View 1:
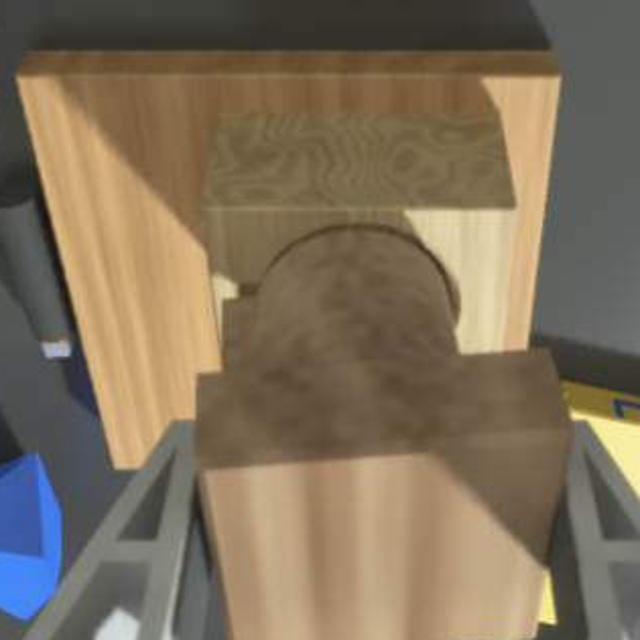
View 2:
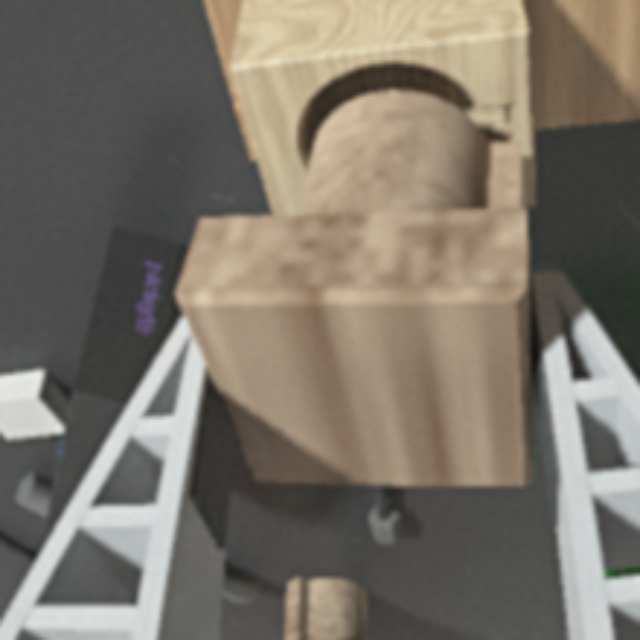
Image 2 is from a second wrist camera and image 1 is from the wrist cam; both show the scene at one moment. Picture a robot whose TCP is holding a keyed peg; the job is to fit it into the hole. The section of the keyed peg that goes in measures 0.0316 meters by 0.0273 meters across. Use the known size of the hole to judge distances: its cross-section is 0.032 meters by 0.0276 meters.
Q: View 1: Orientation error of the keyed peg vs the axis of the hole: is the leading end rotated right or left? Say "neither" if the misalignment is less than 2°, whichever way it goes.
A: left
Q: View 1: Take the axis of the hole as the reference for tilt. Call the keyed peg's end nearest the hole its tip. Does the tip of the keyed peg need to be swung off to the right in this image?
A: Yes.
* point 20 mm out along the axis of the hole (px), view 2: [395, 233]
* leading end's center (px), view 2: [402, 164]
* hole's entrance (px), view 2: [393, 141]
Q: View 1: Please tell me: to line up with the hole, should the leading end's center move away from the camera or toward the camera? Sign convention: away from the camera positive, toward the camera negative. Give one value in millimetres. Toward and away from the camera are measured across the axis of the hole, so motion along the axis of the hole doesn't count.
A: 2.1
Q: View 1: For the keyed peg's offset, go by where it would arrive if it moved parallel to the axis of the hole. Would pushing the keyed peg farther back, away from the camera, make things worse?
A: No
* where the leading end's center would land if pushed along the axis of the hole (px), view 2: [402, 150]
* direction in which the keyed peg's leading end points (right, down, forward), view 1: [-0.11, -0.69, 0.72]
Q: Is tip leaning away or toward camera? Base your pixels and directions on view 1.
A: toward
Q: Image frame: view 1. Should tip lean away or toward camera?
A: away
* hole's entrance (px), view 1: [359, 308]
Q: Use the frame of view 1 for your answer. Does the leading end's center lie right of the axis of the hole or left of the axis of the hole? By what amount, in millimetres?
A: 1.2 mm left
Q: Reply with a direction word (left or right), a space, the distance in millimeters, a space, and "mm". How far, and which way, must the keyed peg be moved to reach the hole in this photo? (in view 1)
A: right 1.2 mm
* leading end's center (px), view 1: [351, 309]
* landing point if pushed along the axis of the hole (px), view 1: [351, 296]
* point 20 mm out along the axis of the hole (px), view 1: [357, 401]
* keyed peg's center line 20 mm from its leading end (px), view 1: [365, 408]
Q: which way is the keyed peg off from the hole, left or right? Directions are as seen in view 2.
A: right
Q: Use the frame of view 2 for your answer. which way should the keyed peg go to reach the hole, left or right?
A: left
